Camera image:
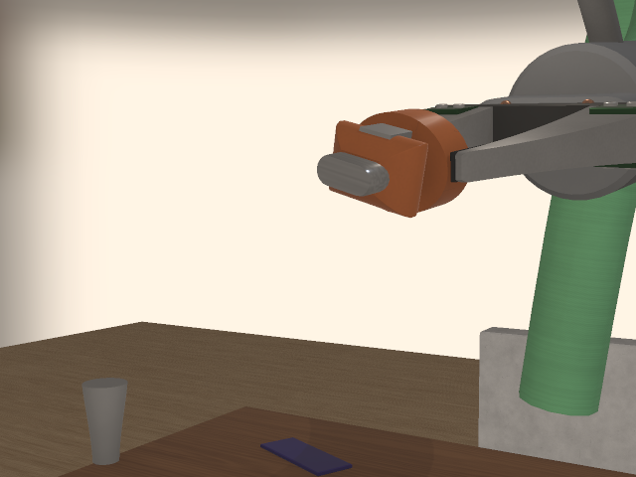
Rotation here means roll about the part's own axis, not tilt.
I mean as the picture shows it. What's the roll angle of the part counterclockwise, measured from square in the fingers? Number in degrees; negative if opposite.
-12
